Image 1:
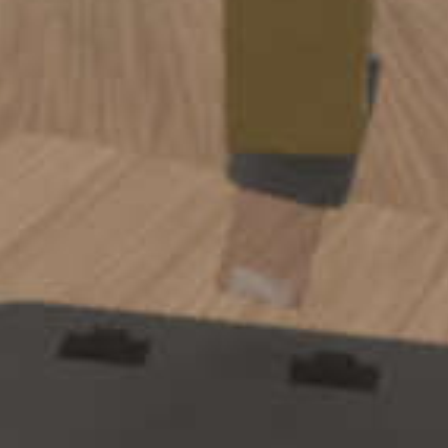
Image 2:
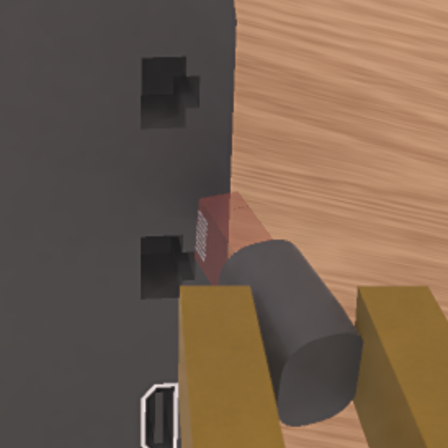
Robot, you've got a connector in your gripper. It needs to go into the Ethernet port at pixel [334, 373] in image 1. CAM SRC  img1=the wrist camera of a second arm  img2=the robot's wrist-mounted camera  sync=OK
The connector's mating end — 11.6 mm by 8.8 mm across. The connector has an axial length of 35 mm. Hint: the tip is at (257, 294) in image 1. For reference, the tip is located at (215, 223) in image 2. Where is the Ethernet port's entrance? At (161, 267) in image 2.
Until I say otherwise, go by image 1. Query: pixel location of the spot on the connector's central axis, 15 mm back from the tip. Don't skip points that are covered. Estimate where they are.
(285, 191)
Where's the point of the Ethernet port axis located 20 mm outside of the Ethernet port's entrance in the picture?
(349, 242)
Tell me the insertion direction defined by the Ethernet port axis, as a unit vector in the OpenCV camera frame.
[-0.02, 0.84, 0.54]
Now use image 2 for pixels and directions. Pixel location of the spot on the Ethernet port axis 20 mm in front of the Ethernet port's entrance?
(177, 337)
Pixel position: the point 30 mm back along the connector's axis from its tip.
(304, 355)
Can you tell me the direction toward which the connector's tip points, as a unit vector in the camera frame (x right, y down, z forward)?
[-0.33, -0.46, 0.82]
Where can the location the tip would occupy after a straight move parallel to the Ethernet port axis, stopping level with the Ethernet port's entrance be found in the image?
(208, 204)
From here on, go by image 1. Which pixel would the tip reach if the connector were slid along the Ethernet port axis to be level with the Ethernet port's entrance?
(254, 336)
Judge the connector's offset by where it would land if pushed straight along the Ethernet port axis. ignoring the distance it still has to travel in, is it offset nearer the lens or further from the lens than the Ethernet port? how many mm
further from the lens, 8.1 mm
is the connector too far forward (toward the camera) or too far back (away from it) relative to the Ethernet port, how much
too far back, 8.1 mm
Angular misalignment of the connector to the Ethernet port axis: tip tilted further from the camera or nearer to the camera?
nearer
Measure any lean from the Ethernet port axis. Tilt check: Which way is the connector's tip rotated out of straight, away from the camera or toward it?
The tip is rotated 14° toward the camera.
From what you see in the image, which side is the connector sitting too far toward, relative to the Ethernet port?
The left
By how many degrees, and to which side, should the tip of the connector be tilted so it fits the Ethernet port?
10° to the right
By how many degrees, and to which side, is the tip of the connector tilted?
10° to the left
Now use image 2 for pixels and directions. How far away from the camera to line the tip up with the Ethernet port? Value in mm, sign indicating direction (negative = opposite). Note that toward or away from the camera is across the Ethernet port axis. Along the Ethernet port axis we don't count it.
9.2
